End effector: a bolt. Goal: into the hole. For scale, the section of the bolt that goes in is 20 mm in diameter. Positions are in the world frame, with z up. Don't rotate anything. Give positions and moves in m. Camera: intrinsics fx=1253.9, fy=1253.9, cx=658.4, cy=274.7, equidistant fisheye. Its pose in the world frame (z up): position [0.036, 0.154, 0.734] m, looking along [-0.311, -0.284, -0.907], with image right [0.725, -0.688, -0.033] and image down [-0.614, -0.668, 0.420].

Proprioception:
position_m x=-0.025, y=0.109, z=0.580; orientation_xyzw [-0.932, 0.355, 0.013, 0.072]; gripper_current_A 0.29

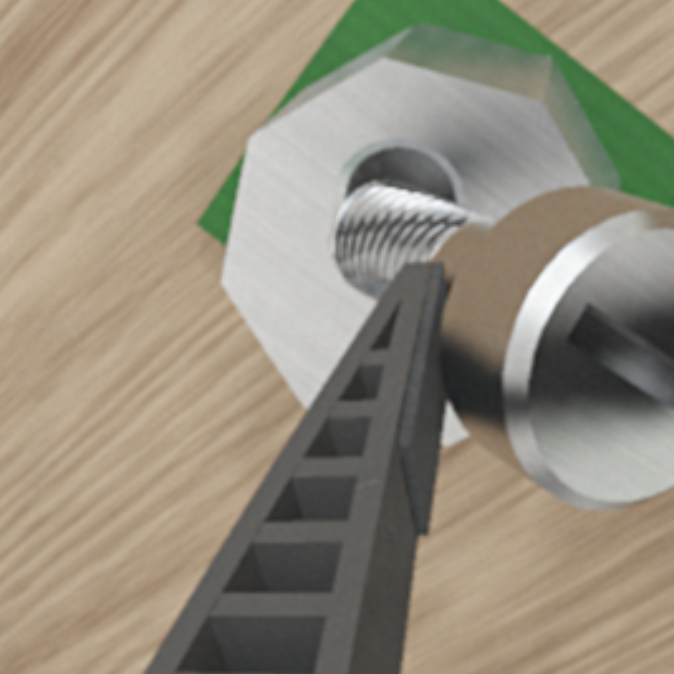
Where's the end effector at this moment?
x=-0.025, y=0.109, z=0.580
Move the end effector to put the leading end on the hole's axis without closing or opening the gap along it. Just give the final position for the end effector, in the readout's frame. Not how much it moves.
x=-0.025, y=0.109, z=0.580
